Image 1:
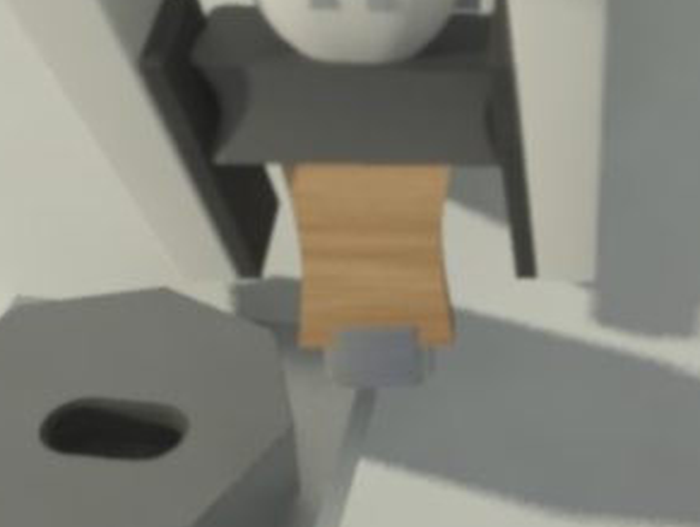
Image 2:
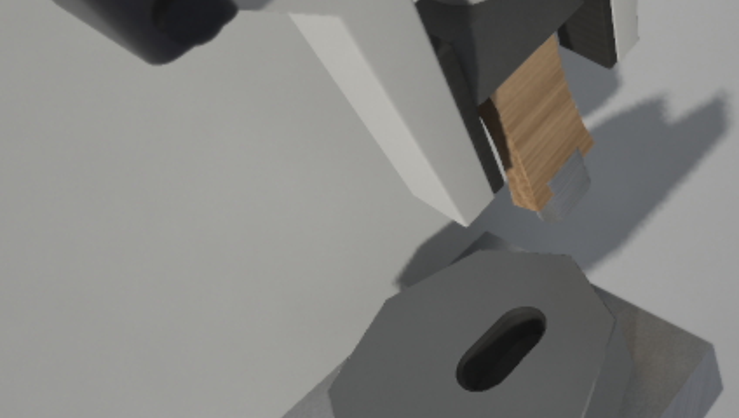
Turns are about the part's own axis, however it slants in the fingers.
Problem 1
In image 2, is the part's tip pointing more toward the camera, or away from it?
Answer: away
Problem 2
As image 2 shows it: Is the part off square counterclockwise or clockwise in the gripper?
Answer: counterclockwise
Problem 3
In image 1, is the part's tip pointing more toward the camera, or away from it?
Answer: away
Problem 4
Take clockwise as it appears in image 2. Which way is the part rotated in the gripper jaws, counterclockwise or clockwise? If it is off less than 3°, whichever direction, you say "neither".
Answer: counterclockwise
